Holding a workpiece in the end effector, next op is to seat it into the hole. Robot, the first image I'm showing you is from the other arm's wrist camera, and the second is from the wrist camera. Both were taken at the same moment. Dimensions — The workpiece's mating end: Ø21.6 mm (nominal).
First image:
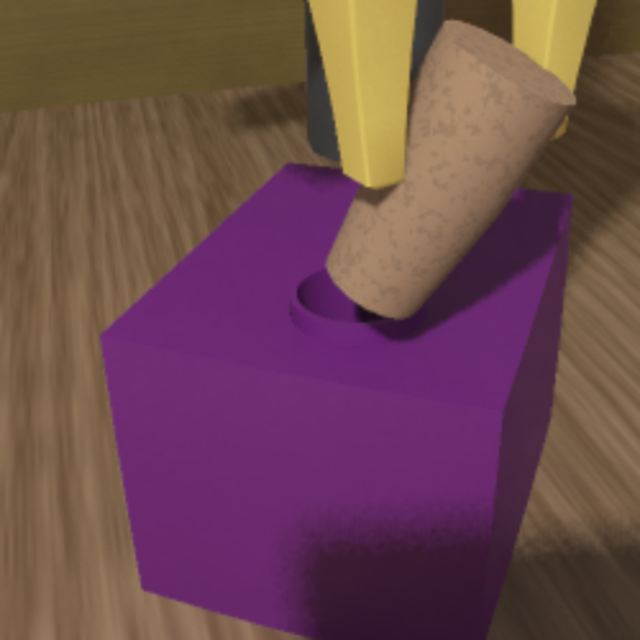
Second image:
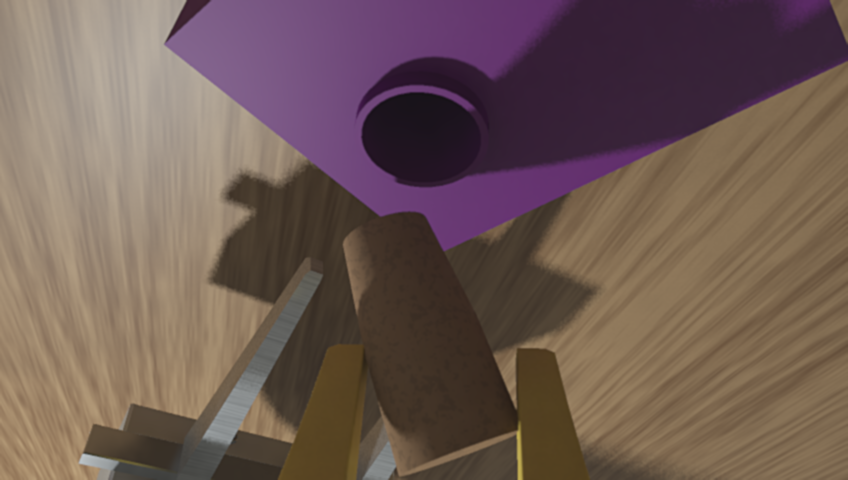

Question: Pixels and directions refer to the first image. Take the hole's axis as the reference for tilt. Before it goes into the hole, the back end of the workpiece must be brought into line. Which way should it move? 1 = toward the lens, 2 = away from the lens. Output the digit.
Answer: 2

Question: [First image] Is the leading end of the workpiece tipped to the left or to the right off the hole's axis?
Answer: Left

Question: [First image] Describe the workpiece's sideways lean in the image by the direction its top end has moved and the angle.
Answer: Right, 28°

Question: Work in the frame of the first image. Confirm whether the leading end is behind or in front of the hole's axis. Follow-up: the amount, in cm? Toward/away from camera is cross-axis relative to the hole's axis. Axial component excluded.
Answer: 1.6 cm in front

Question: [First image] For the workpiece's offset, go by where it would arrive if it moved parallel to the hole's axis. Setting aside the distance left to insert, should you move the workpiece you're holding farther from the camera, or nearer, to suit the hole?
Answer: Farther

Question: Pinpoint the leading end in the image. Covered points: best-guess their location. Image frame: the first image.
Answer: (372, 283)

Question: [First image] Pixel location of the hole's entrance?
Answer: (357, 291)

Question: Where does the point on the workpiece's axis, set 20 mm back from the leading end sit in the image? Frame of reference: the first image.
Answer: (434, 186)

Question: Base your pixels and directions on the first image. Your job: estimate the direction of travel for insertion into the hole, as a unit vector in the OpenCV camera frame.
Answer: [0.03, 0.94, 0.34]

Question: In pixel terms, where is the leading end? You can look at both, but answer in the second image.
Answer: (385, 233)

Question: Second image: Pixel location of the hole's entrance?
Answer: (421, 140)

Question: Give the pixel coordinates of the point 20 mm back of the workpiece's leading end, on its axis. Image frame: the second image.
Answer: (418, 328)

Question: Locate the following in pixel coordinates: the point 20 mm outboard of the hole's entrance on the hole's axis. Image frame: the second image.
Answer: (413, 221)

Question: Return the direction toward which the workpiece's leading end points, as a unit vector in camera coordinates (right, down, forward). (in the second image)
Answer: [-0.33, -0.88, 0.33]

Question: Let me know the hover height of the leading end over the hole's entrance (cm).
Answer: 1.0

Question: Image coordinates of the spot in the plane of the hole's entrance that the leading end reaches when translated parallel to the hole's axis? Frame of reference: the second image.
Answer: (390, 194)

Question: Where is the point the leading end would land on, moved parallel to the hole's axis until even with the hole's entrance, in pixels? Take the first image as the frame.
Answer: (372, 337)
